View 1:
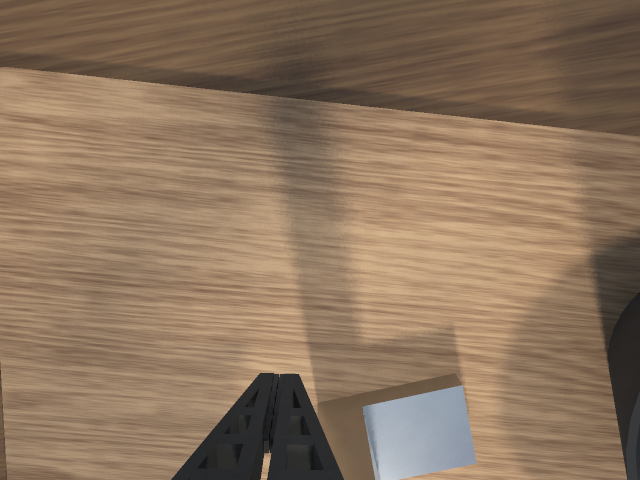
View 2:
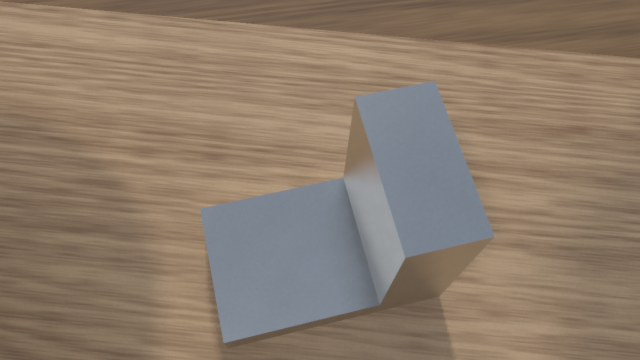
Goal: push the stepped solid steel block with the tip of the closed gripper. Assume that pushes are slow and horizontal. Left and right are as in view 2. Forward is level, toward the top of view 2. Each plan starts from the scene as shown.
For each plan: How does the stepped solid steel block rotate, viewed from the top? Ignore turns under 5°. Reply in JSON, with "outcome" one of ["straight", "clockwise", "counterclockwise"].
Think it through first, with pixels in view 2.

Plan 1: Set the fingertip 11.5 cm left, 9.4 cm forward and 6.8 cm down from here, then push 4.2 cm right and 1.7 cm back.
Center of mass: [367, 224]
Path: [147, 184] to [266, 232]
Looking along the push, its line passes 0.9 cm right of the center of mass.
Pushing on the right turns it counterclockwise.
Answer: {"outcome": "counterclockwise"}

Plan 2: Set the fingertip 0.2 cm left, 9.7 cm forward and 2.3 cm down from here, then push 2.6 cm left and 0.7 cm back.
Center of mass: [367, 224]
Path: [501, 117] to [412, 136]
Looking along the push, its line passes 1.4 cm right of the center of mass.
Pushing on the right turns it counterclockwise.
Answer: {"outcome": "counterclockwise"}
